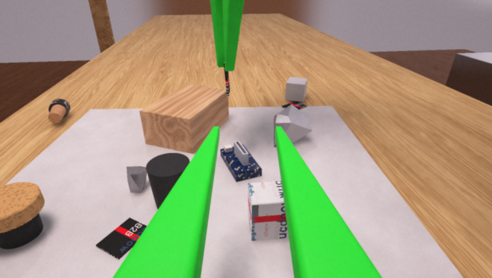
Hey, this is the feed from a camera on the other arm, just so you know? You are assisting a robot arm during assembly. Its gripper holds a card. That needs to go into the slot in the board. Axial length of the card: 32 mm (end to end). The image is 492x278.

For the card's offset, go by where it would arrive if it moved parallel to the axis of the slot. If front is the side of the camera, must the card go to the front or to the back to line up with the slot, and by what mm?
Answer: To the front, 24 mm.
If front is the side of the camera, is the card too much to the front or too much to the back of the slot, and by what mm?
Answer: Too much to the back, 24 mm.
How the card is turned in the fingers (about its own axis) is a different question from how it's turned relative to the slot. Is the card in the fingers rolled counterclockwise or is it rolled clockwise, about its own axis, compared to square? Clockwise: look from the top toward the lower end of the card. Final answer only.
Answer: clockwise
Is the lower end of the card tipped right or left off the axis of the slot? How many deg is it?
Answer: right, 4 degrees
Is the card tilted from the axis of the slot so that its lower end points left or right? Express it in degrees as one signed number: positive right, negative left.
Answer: 4
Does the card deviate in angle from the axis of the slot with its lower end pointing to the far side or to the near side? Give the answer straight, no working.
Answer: near side
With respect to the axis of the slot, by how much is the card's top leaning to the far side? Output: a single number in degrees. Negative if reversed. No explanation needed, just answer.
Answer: 4
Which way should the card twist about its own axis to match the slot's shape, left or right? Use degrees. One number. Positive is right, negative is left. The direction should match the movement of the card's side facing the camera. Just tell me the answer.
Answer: 21
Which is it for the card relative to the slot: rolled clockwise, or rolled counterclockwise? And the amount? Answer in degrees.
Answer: clockwise, 21 degrees
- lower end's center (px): [228, 93]
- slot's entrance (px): [240, 147]
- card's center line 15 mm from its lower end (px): [227, 78]
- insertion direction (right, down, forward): [0.00, 0.88, 0.47]
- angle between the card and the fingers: 6 degrees
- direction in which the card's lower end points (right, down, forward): [0.07, 0.91, 0.40]
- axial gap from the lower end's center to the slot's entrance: 0.050 m
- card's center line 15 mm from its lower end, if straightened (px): [228, 78]
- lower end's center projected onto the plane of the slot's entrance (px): [229, 136]
